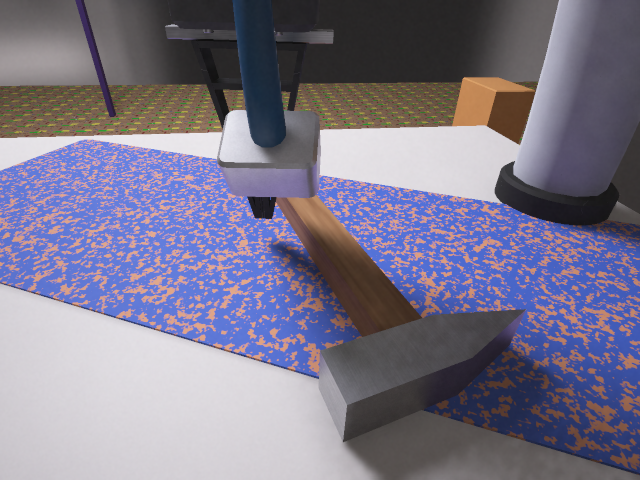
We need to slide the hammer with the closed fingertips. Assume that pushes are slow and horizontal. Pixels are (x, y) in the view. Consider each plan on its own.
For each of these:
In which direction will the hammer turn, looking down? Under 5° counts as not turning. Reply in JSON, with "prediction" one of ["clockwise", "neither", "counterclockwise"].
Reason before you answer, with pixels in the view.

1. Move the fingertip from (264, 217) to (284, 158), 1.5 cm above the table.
Center of mass: (392, 333)
Looking along the push, its line passes 7.9 cm left of the center of mass.
Pushing on the left turns it clockwise.
Answer: {"prediction": "clockwise"}

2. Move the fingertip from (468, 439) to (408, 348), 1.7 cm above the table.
Center of mass: (392, 333)
The line of the push goes through the center of mass.
That leaves almost no lever to turn it.
Answer: {"prediction": "neither"}
